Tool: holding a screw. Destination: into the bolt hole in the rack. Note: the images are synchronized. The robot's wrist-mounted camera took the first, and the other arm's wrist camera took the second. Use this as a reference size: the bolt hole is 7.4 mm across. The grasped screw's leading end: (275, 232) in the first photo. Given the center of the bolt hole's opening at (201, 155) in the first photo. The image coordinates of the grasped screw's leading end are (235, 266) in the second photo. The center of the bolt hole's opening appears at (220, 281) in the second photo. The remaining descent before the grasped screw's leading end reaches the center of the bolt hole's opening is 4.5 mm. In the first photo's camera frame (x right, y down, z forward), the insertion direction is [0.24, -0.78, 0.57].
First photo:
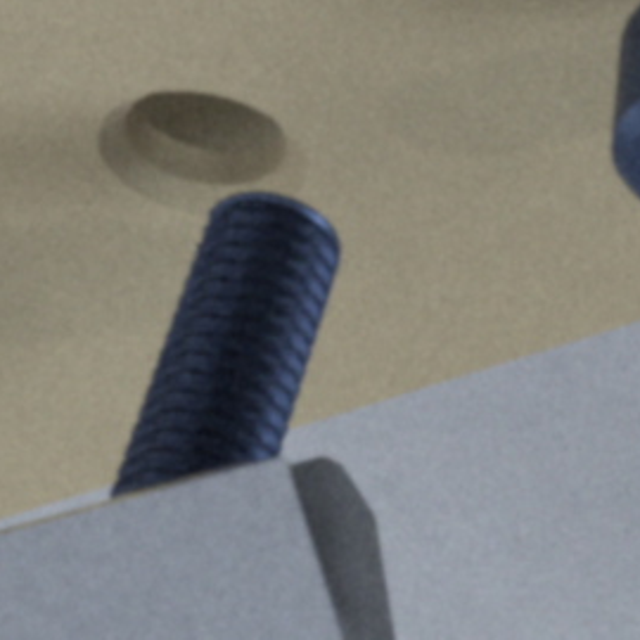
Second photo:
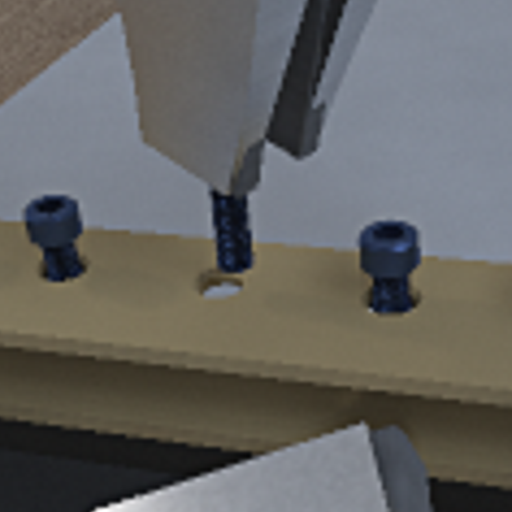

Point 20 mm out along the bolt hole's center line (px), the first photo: (117, 555)
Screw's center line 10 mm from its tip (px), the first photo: (213, 420)
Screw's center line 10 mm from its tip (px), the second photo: (230, 208)
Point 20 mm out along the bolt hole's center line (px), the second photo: (205, 173)
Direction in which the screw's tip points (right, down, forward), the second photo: [0.08, 0.87, 0.48]
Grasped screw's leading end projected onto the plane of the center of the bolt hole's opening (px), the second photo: (239, 289)
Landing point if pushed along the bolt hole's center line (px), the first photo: (291, 149)
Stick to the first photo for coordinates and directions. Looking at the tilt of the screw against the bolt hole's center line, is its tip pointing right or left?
Right
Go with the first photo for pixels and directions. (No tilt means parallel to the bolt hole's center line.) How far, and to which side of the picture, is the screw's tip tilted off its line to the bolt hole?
6° to the right
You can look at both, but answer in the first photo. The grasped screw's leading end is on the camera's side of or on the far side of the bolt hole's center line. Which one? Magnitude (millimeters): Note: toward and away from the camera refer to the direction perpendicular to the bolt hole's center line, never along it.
1.8 mm to the camera's side
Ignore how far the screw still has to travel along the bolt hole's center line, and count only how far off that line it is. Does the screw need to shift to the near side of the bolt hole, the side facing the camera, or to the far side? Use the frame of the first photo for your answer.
far
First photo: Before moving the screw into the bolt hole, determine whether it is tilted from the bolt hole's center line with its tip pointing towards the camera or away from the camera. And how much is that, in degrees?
4° away
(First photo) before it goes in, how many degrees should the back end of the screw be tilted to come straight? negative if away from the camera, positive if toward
-4°
